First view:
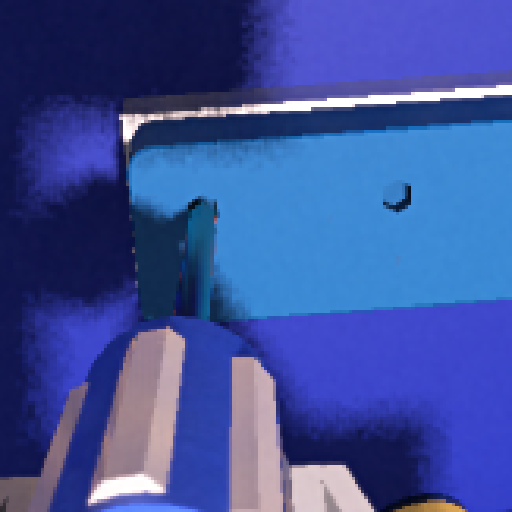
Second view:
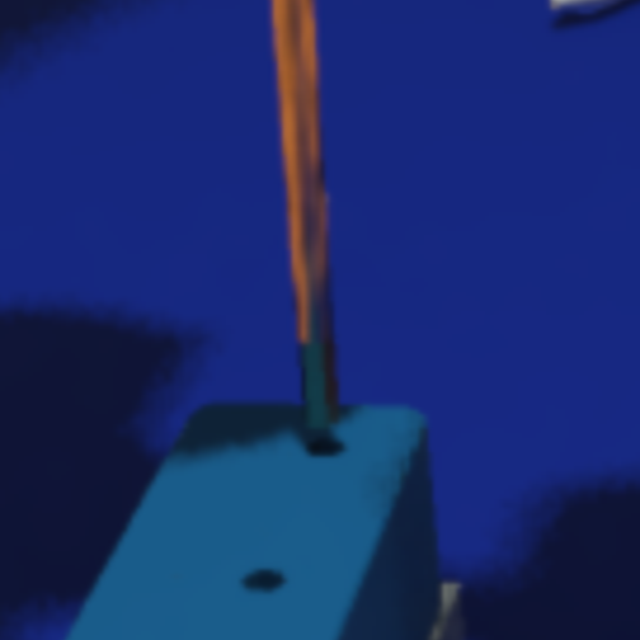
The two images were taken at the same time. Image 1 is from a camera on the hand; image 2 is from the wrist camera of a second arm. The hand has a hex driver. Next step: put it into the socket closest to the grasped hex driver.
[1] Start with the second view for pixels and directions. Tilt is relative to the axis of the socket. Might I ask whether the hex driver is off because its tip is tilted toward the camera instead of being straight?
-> Yes
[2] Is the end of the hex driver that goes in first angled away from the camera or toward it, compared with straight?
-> toward
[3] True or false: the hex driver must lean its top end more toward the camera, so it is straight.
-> True
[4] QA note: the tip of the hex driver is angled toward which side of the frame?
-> Left
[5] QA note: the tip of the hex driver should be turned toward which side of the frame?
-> Right
